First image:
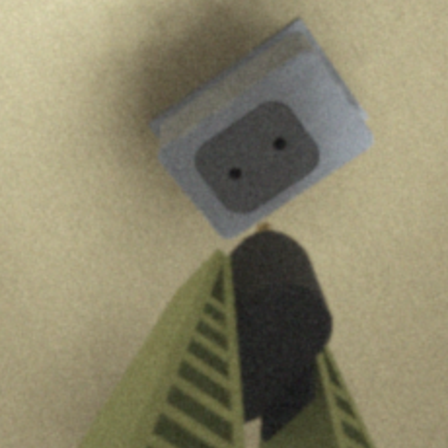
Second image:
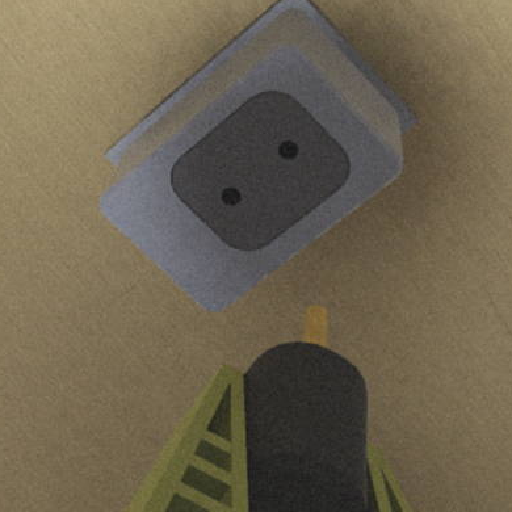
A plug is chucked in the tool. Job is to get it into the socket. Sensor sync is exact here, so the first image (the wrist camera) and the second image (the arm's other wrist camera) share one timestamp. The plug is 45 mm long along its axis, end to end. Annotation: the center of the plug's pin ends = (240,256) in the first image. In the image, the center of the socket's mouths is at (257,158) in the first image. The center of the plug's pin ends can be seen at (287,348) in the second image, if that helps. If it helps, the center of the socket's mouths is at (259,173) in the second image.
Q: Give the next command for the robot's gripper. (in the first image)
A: Swing the plug's tail end 2.5 degrees to the far side, pivoting on its tip. Turn it 14.6 degrees clockwise, as seen from its tail end. Move the plug 0.0104 m right and 0.0039 m to the far side. Then guide it straight in.
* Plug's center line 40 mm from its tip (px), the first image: (256,345)
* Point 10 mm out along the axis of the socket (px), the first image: (260,169)
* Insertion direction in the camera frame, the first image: [-0.08, -0.29, 0.95]
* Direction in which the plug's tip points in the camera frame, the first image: [-0.10, -0.24, 0.97]
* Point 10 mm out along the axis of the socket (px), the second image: (255,192)
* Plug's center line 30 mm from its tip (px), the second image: (273,470)
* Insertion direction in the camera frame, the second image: [0.07, -0.40, 0.92]
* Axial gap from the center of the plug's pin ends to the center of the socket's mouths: 0.0710 m
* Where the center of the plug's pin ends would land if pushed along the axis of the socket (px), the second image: (304,177)
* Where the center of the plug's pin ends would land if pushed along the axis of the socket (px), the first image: (226,154)

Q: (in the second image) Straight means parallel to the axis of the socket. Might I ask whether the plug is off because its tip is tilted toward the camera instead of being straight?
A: Yes
